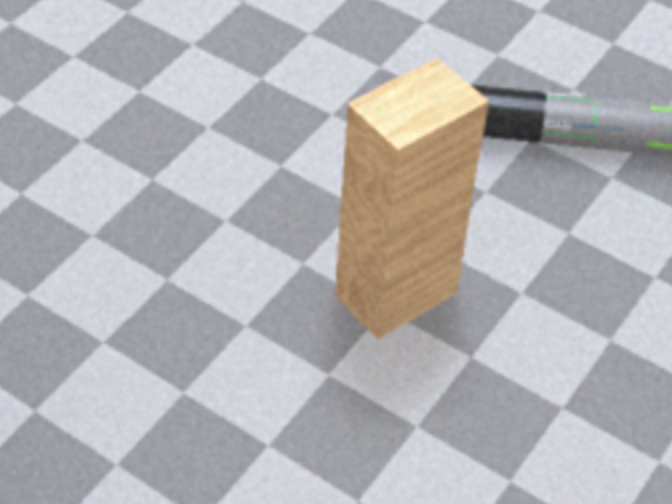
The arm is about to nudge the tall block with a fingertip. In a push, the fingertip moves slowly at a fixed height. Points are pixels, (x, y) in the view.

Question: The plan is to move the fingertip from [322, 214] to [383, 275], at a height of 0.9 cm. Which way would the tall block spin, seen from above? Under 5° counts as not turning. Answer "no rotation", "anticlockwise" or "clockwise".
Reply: anticlockwise
